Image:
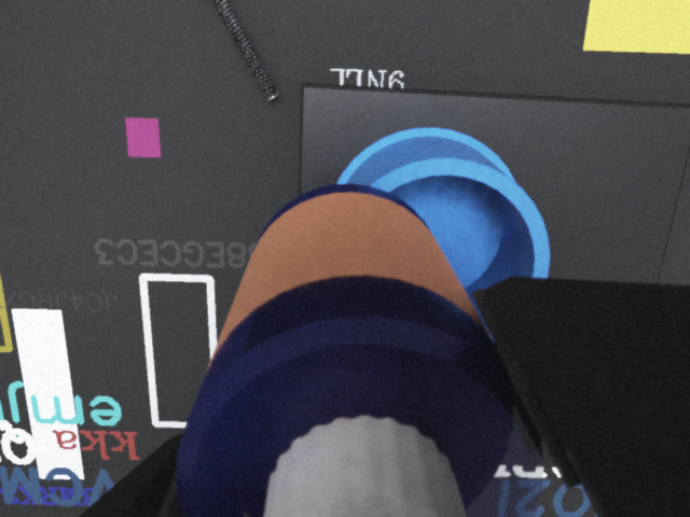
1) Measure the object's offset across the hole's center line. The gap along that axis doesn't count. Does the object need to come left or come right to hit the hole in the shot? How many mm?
Right, 20 mm
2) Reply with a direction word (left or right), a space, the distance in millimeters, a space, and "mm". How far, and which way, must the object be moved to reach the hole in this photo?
right 20 mm
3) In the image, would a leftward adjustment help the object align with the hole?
No
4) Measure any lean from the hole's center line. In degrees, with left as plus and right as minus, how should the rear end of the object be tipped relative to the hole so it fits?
+2°
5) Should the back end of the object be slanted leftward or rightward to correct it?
It should be slanted leftward.
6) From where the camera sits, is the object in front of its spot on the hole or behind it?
in front
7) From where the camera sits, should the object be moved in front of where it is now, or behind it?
behind
